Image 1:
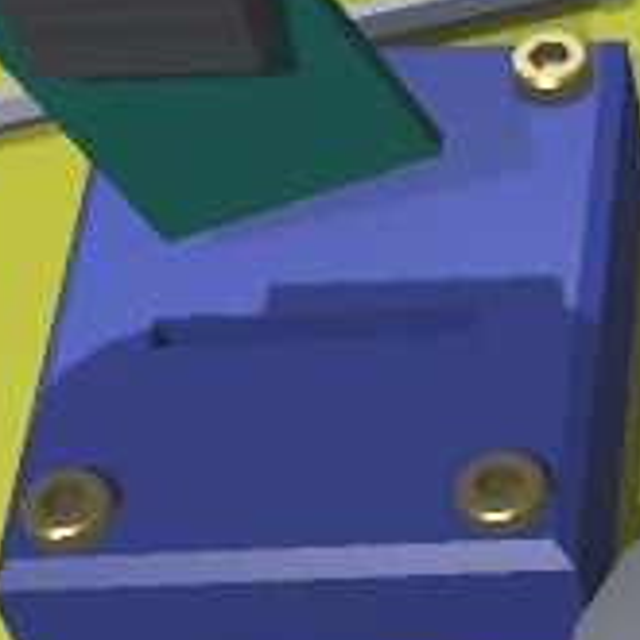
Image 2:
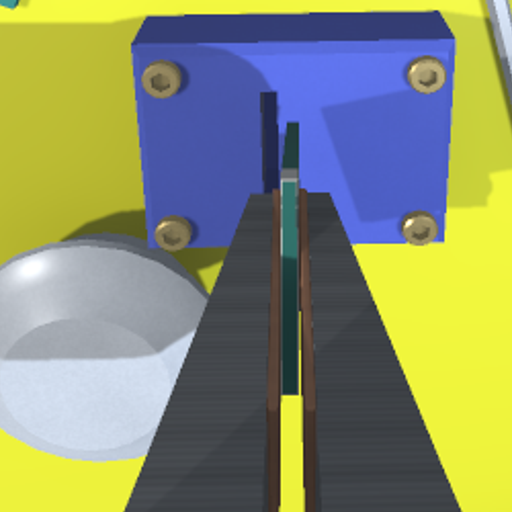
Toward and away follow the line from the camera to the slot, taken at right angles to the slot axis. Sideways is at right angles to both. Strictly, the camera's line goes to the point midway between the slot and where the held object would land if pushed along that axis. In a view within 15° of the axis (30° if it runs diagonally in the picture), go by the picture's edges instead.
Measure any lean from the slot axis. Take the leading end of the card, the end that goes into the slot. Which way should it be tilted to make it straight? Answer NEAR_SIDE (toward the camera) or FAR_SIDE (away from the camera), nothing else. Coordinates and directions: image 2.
NEAR_SIDE
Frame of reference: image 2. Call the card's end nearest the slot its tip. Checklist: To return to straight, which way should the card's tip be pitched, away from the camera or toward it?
The tip should be pitched 20° toward the camera.
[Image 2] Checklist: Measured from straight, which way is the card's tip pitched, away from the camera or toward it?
The tip is pitched 20° away from the camera.
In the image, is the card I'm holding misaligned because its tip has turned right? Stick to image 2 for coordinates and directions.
Yes
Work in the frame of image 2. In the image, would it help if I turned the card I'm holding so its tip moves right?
No
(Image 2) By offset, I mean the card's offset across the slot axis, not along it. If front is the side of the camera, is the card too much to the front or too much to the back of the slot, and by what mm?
Too much to the back, 0.9 mm.
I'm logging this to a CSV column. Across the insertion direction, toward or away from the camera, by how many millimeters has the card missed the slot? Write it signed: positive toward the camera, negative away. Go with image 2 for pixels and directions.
-0.9
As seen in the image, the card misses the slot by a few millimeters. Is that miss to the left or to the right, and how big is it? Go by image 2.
To the right, 4.1 mm
